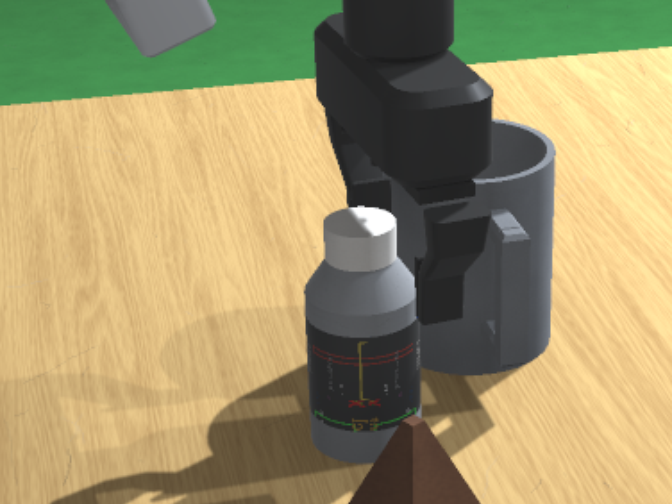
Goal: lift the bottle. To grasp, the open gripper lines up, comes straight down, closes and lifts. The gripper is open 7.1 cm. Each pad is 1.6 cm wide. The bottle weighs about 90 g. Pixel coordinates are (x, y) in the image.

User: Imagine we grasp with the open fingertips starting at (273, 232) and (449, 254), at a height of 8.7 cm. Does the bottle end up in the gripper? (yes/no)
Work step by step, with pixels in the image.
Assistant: Way in: clear.
The fingers overlap it by 0.9 cm from their tips.
Width at the pads: 2.7 cm
Once gripped, the pads press on it head-on.
Weight: about 90 g
Center of mass: (363, 344), 0.1 cm horizontally from the middle of where it's gripped
The pads can hold that.
Answer: yes
